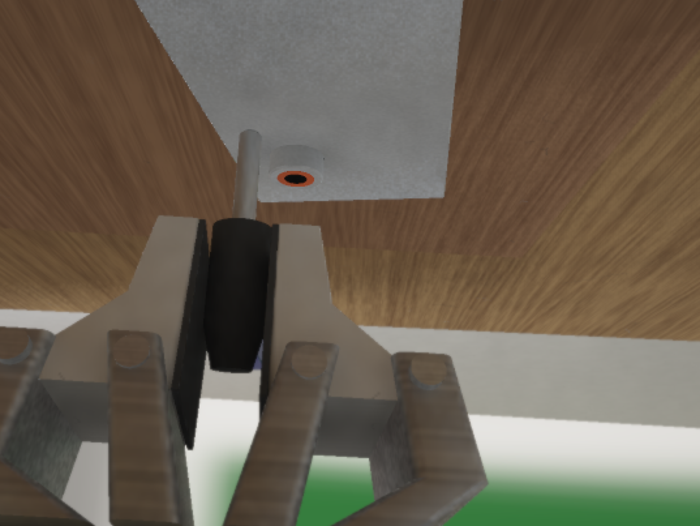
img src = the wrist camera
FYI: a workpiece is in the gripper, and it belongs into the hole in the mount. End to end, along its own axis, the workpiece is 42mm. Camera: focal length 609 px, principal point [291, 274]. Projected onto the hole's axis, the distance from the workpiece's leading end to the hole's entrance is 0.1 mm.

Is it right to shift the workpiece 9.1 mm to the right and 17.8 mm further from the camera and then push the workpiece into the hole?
Yes. It's already straight, so go ahead.
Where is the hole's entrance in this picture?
[295, 178]
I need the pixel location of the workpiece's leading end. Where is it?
[251, 133]
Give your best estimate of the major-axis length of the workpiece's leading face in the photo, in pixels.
16
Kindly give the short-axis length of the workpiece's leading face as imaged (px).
8
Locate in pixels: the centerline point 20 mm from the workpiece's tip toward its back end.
[242, 240]
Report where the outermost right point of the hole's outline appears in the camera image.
[307, 179]
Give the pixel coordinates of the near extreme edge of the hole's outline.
[296, 174]
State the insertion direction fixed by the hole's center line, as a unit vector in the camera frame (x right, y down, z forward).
[0.06, -0.96, 0.28]
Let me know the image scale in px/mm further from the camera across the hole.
2.1
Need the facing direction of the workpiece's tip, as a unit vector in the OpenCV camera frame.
[0.06, -0.96, 0.28]
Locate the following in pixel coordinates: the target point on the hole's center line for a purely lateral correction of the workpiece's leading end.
[295, 179]
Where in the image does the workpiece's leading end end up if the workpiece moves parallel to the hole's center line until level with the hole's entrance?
[251, 132]
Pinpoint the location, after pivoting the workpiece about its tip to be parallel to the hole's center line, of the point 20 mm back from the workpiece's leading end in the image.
[242, 240]
